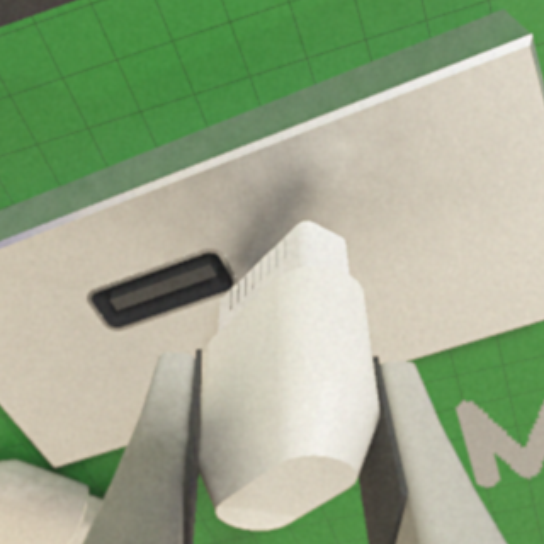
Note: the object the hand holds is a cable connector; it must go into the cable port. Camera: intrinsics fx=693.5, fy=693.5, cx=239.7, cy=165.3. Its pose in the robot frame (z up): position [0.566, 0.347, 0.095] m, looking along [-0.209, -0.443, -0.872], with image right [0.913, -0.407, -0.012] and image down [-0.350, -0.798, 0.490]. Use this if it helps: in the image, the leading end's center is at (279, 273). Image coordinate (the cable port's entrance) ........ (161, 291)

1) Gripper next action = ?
Swing the cable connector's tail end 11 degrees to the near side, pivoting on its leading end. Turn it 32 degrees clockwise, as seen from its tail end. Move the cable connector 17 mm left and 9 mm to the far side. Then guide it straight in.
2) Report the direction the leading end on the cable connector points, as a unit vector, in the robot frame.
[0.09, 0.16, -0.98]
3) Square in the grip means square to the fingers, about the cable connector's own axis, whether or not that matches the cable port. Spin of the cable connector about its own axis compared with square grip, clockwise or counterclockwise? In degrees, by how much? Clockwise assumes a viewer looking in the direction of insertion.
clockwise, 31 degrees
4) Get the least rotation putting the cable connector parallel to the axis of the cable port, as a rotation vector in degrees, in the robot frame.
[-9, 5, 0]
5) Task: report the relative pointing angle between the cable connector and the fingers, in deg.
11 degrees
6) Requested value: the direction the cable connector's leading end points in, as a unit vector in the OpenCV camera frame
[0.03, -0.64, 0.77]
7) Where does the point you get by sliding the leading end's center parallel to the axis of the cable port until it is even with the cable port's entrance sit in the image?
(278, 251)
